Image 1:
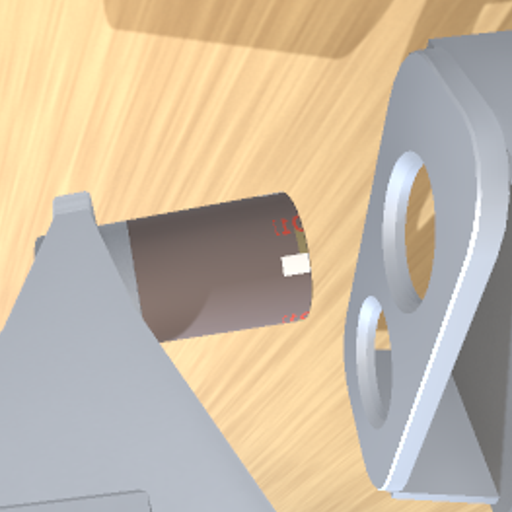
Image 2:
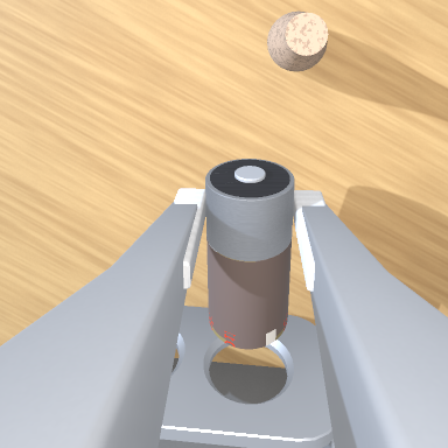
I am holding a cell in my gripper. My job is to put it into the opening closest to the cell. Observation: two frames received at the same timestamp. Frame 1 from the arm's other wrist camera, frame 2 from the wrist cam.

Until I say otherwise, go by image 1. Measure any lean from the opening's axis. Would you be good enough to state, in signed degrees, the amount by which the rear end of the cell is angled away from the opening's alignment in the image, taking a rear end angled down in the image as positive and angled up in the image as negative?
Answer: +8°
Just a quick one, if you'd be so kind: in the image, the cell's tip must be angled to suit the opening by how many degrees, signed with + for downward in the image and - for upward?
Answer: +8°
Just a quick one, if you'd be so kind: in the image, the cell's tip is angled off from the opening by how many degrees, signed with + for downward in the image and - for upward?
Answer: -8°
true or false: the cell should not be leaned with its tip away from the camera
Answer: true
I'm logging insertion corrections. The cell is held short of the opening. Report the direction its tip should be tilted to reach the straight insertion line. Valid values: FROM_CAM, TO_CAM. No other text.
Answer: TO_CAM
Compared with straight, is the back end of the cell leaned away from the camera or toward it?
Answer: Toward the camera
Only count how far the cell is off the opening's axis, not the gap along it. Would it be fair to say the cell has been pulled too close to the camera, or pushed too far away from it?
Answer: pulled
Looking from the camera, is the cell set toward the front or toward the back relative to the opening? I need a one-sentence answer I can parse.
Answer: It is set toward the front.
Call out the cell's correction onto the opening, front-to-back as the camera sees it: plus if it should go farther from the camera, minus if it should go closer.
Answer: +2.6 mm
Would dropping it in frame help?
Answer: No
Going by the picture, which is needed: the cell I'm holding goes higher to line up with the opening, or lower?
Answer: higher
